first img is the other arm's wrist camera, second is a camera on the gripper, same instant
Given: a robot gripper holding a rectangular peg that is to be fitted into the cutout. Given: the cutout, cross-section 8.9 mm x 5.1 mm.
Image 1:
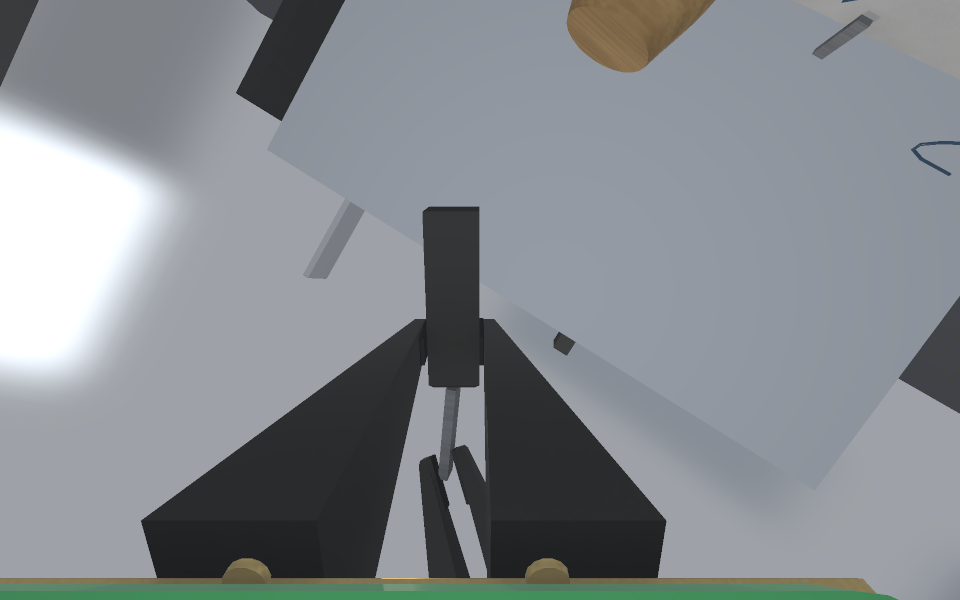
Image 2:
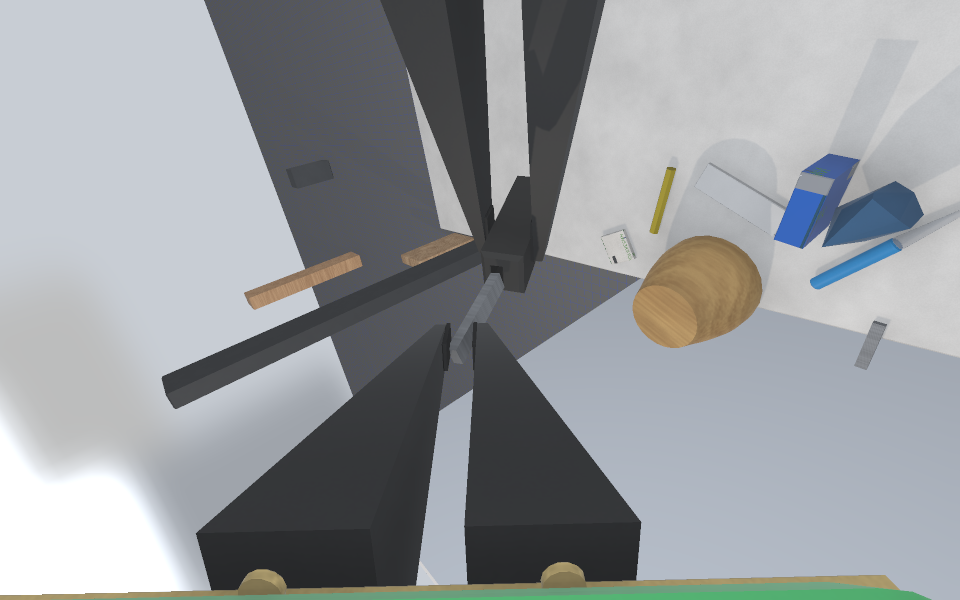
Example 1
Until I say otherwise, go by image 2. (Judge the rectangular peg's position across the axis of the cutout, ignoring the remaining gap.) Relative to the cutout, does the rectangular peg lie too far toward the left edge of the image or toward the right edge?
It lies too far toward the right edge.
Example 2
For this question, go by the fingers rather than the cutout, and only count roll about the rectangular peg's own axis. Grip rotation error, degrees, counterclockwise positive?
+17°
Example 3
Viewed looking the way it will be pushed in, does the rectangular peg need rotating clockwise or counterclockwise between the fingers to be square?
clockwise
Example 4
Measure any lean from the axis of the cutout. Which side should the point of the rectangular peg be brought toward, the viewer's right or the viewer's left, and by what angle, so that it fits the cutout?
The viewer's left, 5°
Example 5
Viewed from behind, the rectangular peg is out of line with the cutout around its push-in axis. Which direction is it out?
Counterclockwise
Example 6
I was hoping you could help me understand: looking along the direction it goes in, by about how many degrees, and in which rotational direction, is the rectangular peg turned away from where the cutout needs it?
13° counterclockwise
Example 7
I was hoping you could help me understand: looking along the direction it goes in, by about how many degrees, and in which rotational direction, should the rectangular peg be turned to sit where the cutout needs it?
13° clockwise
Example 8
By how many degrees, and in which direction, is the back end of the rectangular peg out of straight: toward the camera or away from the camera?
4°, away from the camera
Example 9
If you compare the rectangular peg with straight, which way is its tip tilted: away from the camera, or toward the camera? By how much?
Toward the camera, 4 degrees
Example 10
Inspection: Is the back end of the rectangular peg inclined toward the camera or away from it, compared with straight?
The back end is inclined 4° away from the camera.
